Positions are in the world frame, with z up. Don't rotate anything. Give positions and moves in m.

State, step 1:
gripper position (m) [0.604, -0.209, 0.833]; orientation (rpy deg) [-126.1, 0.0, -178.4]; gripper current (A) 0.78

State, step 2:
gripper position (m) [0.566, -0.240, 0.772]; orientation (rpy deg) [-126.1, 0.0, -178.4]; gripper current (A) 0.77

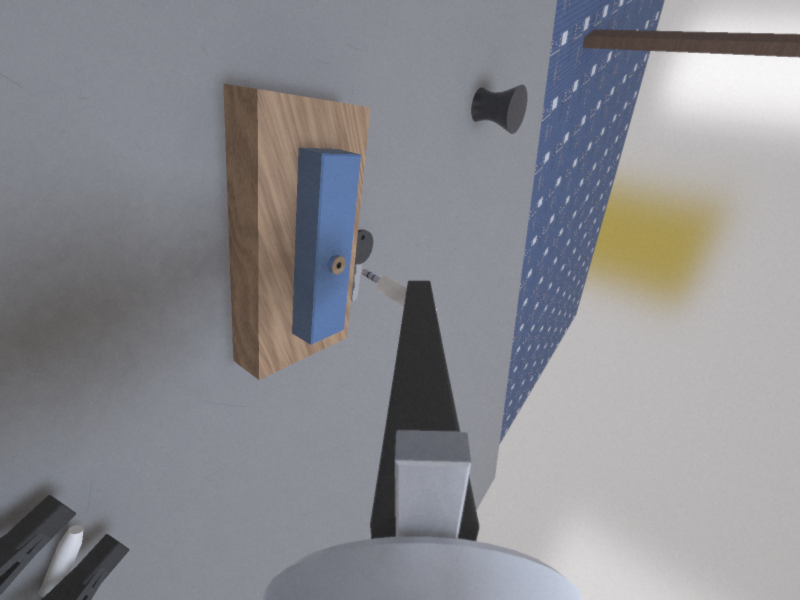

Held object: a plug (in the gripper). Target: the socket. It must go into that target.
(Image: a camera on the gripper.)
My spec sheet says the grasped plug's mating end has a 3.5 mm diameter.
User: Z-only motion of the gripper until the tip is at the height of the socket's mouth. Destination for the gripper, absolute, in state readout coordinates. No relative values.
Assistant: [0.566, -0.240, 0.758]

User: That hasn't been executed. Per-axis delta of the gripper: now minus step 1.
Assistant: [-0.038, -0.031, -0.061]

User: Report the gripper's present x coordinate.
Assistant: 0.566
